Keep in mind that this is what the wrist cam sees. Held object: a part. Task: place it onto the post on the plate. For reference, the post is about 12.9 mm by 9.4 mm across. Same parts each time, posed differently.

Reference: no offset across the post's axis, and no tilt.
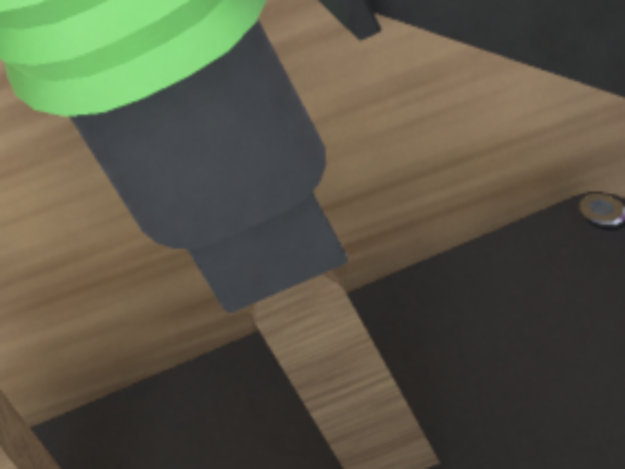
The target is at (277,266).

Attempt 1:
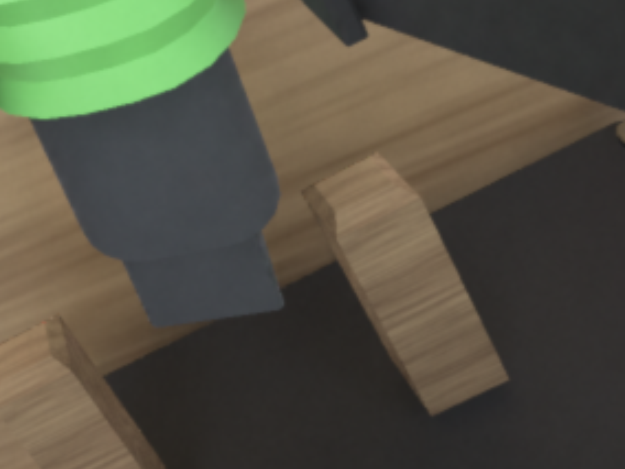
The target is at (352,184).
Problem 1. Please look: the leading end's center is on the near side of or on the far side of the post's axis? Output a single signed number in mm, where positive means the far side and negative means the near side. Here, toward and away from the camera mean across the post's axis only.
-4.7

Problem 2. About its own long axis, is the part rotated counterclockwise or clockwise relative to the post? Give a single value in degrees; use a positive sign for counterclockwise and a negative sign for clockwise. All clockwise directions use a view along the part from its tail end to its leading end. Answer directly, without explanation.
-13.2

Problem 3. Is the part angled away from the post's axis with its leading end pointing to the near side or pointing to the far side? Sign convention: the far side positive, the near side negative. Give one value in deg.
-0.7

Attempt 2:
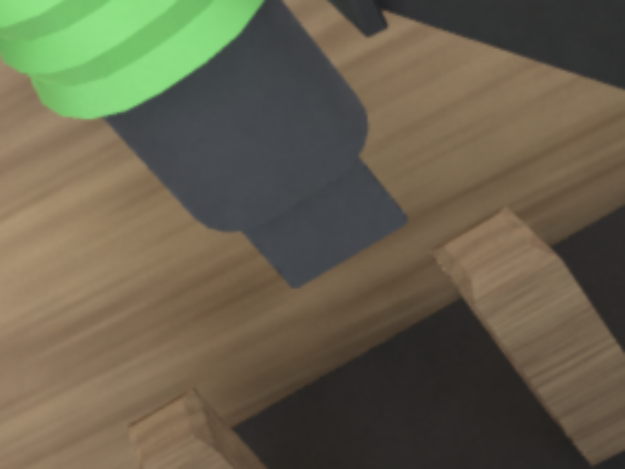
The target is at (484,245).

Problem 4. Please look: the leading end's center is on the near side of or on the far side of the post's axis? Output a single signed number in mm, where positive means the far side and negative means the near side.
-0.7

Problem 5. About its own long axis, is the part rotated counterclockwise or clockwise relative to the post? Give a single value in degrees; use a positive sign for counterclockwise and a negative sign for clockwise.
-1.7

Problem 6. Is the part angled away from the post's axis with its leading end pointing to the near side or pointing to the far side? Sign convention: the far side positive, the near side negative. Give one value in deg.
0.1

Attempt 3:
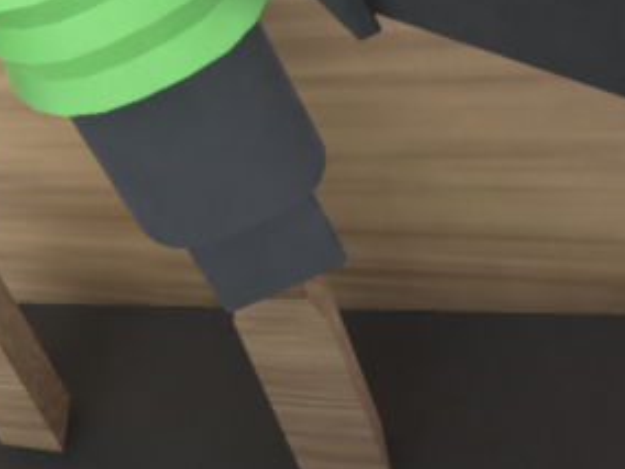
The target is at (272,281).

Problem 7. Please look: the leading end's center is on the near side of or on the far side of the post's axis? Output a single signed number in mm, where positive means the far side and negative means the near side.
-1.4

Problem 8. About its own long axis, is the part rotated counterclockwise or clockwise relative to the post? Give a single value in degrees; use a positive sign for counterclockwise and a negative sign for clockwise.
20.5

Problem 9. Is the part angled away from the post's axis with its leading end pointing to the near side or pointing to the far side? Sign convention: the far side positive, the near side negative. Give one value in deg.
-1.8
